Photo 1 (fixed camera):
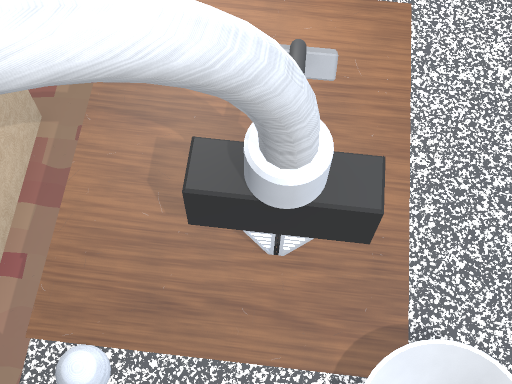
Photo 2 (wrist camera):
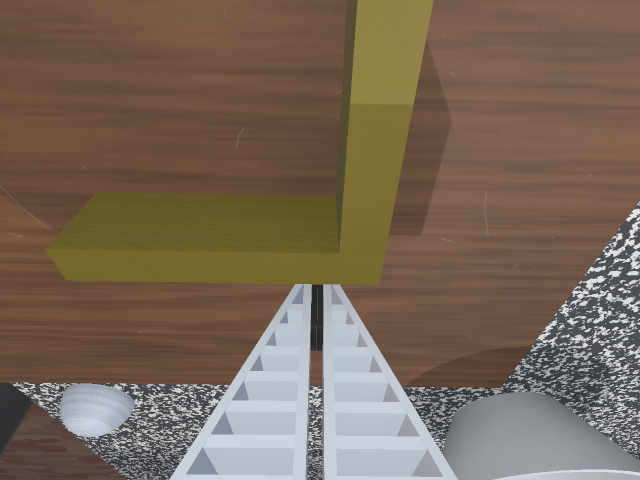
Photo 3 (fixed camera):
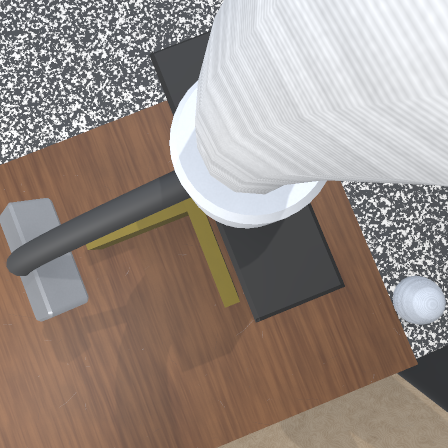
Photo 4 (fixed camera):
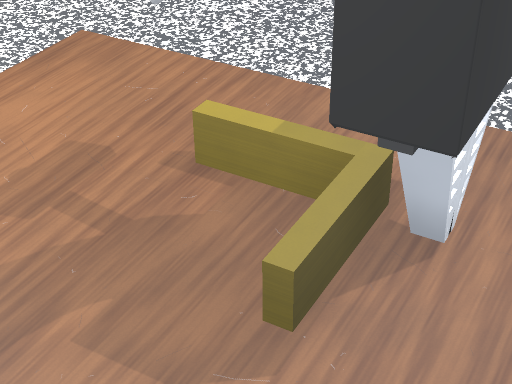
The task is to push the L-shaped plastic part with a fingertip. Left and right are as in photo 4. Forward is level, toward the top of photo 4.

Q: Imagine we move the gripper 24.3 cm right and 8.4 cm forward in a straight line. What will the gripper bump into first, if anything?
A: The bowl
